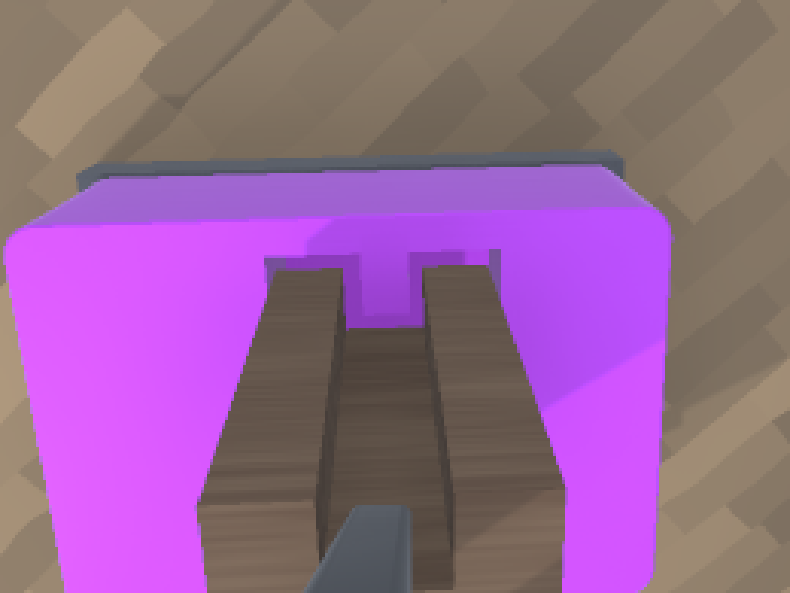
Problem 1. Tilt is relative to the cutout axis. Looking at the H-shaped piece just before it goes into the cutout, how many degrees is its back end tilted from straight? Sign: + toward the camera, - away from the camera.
-2.1°
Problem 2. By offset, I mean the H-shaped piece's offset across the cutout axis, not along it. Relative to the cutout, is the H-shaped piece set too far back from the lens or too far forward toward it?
Too far forward toward the lens, 1.1 mm.
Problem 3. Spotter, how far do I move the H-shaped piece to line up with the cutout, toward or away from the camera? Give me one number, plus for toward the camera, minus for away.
-1.1 mm
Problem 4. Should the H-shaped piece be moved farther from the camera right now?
Yes
